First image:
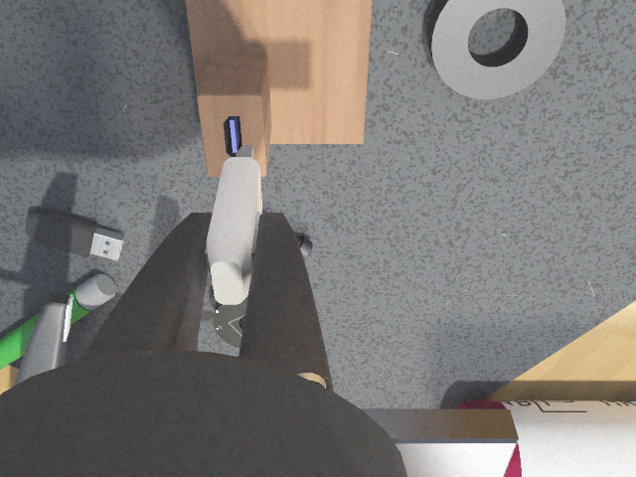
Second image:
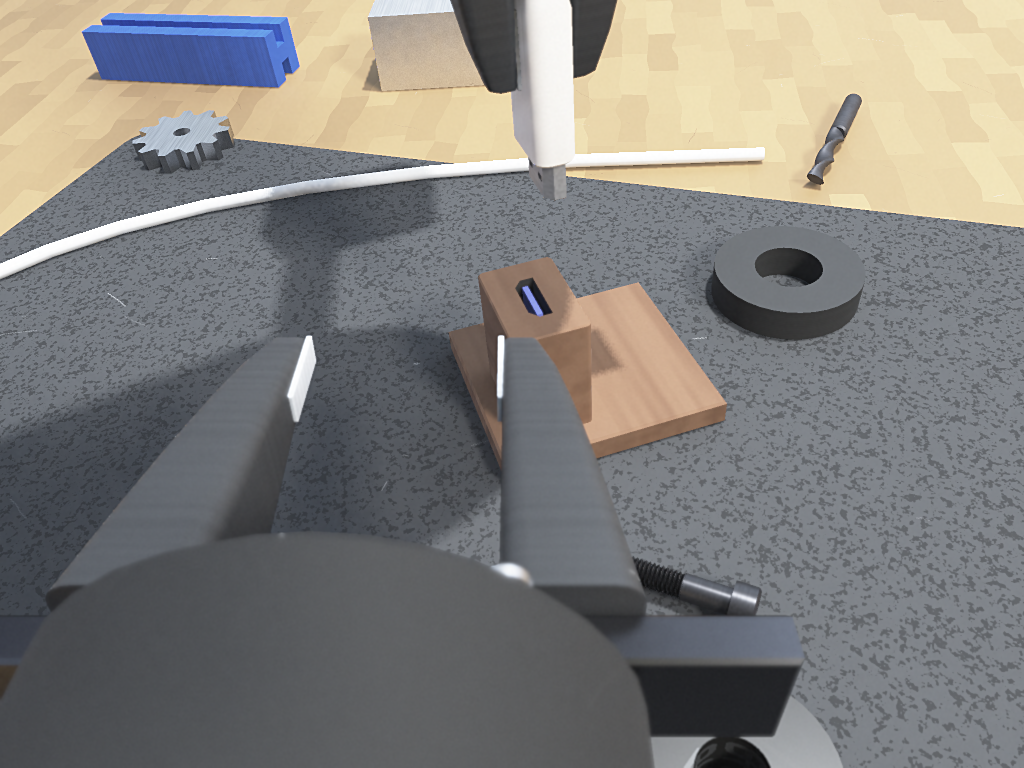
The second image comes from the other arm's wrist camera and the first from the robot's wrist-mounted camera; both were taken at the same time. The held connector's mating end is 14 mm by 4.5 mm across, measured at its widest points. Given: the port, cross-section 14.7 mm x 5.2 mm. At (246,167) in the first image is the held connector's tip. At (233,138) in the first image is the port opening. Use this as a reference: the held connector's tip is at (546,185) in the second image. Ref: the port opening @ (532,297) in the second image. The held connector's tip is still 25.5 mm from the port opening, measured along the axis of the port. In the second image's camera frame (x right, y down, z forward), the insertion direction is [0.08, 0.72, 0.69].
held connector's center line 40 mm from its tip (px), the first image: (230,266)
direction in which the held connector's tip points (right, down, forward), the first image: [0.00, -0.63, 0.77]
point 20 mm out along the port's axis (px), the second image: (526,225)
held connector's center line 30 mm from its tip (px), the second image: (538,49)
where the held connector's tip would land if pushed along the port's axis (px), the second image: (551,278)
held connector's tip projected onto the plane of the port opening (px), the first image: (253,122)

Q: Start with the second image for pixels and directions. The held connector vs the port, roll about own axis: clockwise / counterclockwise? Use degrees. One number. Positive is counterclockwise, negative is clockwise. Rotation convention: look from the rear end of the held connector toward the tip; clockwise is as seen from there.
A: 0

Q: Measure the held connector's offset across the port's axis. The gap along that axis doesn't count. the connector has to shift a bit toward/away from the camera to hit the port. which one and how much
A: toward, 7.0 mm

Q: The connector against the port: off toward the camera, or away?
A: away

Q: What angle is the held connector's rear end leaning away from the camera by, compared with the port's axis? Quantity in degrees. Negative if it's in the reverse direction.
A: 0
